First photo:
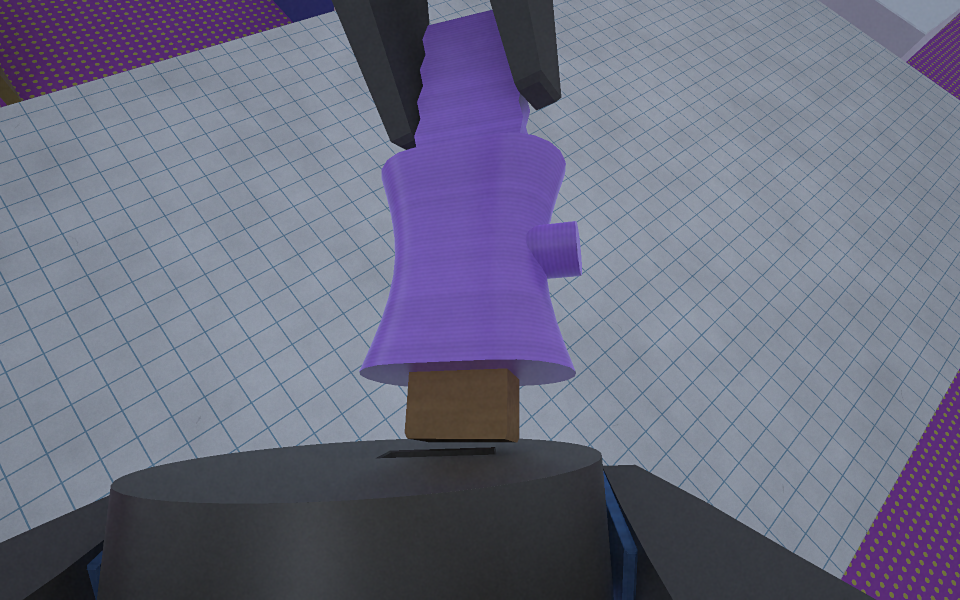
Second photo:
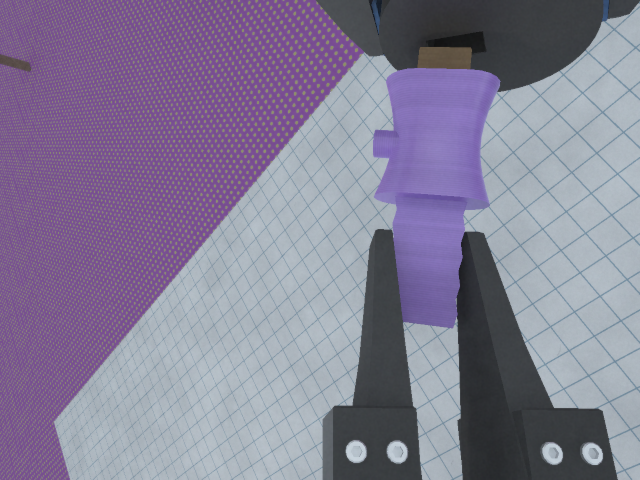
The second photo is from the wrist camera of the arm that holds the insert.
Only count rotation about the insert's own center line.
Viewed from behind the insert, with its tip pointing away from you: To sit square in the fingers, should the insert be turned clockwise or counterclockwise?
Clockwise

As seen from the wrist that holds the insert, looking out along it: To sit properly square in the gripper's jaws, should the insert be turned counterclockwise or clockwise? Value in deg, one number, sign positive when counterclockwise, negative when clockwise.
-13

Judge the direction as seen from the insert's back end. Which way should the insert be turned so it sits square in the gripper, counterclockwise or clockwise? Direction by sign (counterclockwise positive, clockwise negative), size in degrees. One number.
-13

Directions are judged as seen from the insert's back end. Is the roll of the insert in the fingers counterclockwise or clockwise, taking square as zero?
Counterclockwise
